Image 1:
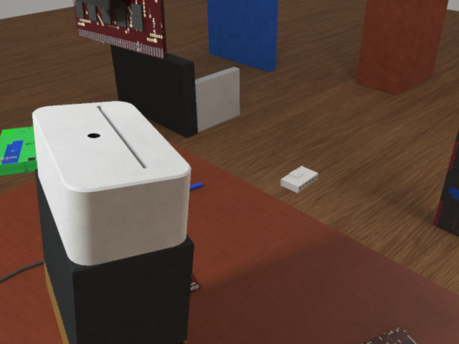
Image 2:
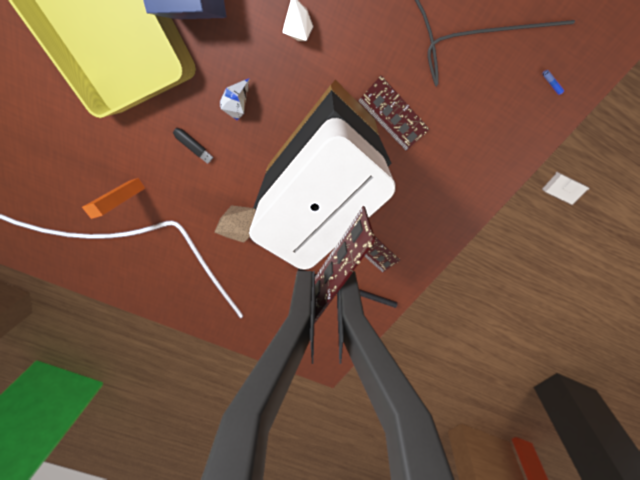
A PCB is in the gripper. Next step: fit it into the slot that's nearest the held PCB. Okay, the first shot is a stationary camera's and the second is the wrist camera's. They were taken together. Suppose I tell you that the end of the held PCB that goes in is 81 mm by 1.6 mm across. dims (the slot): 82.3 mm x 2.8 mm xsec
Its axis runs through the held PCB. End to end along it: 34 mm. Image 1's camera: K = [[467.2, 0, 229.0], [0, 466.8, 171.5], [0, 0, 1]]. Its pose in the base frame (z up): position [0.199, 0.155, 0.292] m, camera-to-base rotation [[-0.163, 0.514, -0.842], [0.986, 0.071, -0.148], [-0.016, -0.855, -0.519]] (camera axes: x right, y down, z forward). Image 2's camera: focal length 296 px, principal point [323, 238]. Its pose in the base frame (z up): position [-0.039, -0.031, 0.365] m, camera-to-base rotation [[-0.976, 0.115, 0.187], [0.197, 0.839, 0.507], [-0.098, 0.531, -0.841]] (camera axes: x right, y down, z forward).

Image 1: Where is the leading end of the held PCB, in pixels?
[117, 46]

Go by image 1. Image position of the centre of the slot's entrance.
[119, 133]

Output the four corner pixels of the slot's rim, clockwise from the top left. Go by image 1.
[96, 106], [101, 106], [148, 167], [143, 167]

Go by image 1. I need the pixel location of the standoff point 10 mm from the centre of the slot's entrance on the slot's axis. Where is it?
[119, 114]

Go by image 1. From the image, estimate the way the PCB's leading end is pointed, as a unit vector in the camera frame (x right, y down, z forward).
[0.01, 0.91, 0.42]

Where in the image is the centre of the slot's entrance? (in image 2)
[329, 217]

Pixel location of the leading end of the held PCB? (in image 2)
[326, 262]

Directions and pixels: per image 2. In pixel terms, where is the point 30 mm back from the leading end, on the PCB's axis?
[326, 298]

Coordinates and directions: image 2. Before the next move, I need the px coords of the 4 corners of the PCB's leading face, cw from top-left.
[360, 207], [363, 209], [297, 307], [295, 306]

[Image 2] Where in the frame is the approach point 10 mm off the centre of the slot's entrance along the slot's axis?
[329, 226]

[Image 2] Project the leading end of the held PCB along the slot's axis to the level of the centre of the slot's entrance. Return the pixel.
[325, 219]

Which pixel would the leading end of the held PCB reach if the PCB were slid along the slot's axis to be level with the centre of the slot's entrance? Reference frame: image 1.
[118, 135]

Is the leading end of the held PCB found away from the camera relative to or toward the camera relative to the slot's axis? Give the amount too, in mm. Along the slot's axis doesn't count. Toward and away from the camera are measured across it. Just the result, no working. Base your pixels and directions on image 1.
Toward, 2.8 mm

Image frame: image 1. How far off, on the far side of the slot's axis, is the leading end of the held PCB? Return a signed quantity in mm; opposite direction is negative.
-2.8

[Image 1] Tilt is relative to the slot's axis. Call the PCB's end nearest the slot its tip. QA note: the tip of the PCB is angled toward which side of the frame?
Right

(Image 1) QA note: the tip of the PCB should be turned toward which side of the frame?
Left

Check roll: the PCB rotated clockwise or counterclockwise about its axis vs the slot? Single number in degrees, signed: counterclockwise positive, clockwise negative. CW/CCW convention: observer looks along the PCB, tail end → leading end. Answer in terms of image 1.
+12.1

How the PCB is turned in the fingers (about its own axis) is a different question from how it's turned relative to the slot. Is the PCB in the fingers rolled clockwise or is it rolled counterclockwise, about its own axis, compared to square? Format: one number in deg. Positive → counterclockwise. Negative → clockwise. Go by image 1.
-28.4

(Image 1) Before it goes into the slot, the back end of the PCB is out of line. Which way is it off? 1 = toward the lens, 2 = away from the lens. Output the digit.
2

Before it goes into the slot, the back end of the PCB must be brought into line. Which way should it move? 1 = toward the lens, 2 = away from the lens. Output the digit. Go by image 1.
1

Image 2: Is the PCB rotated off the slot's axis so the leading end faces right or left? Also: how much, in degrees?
Left, 0.4 deg
